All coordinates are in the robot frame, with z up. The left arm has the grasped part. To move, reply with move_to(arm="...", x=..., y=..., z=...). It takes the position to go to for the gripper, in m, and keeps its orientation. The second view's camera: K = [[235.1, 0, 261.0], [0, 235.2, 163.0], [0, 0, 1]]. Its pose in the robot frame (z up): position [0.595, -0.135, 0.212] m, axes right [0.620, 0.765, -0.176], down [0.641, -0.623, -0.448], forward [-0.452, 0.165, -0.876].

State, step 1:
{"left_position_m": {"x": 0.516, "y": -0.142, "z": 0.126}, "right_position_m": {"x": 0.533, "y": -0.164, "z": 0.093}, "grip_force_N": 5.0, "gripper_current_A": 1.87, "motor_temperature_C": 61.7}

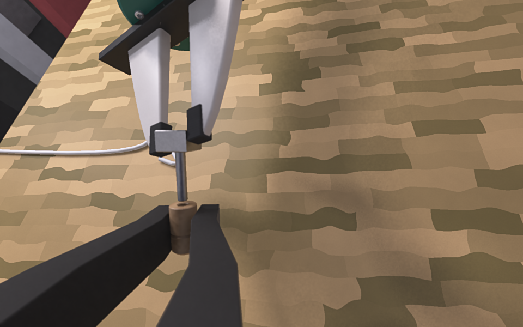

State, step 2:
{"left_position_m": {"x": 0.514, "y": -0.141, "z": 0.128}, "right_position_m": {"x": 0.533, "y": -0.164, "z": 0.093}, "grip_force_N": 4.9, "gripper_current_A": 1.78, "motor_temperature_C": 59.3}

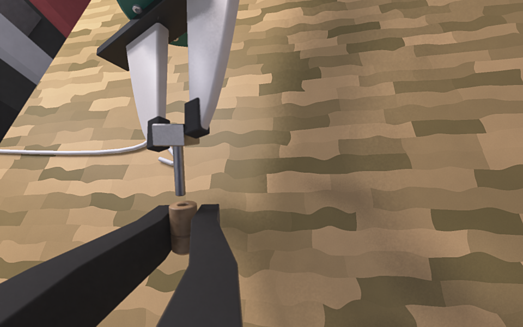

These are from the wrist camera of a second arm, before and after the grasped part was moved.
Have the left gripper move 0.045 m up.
move_to(arm="left", x=0.514, y=-0.141, z=0.173)
